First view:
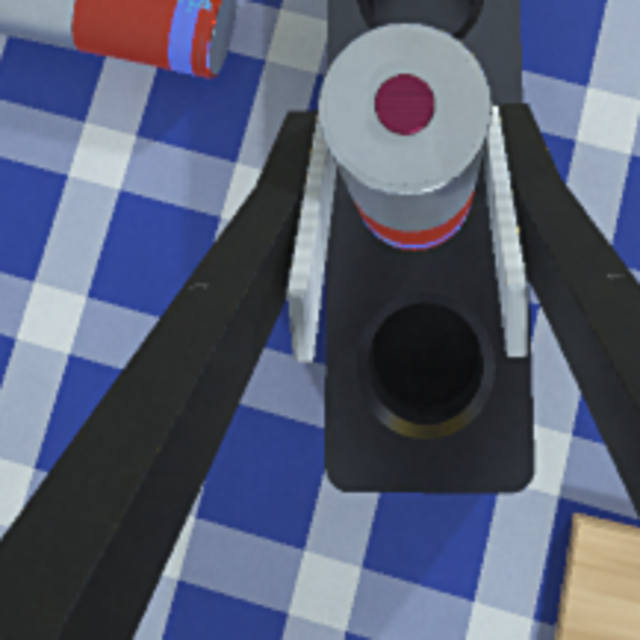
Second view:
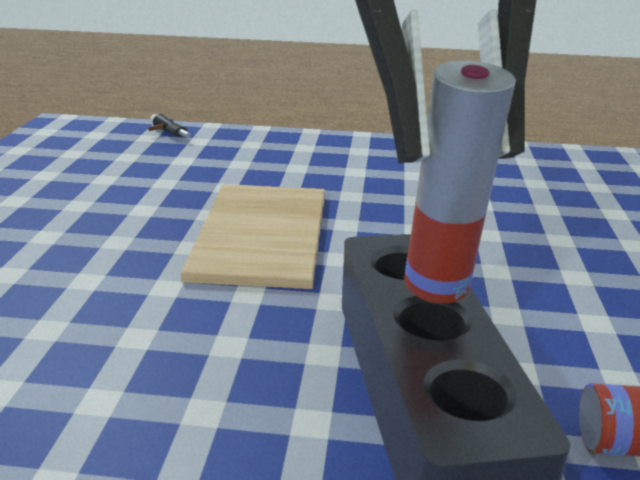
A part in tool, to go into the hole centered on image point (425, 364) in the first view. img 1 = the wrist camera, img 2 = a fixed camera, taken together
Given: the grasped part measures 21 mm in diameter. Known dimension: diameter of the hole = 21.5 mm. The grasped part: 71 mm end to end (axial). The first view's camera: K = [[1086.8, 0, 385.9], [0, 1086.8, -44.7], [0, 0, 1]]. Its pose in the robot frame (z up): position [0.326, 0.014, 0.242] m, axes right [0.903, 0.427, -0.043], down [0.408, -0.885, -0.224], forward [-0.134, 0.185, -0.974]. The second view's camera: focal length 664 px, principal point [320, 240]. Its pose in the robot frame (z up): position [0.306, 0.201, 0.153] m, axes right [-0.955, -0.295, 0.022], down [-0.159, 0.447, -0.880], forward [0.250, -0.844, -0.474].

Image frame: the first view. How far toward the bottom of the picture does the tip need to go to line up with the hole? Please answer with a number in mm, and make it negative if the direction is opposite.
31

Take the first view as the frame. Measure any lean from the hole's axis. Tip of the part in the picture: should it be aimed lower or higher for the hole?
higher

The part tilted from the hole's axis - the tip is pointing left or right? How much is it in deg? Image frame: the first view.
0 deg

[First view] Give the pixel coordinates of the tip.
[413, 190]

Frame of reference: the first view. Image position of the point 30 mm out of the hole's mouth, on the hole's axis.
[423, 391]

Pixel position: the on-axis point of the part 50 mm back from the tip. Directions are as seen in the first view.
[408, 137]

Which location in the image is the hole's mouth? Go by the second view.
[404, 262]

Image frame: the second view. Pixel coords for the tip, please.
[436, 282]

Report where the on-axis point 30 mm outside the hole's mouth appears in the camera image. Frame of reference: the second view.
[411, 187]

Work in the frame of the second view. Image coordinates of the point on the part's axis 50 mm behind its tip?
[462, 143]

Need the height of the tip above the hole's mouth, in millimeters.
10 mm

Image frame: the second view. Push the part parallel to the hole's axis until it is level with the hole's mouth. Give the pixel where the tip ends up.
[433, 309]

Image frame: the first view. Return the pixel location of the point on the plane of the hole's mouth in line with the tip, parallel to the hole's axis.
[414, 191]

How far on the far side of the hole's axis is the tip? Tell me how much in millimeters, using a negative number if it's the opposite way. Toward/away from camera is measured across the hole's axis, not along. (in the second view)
-29

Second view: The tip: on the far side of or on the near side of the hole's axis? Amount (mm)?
Near side, 29 mm
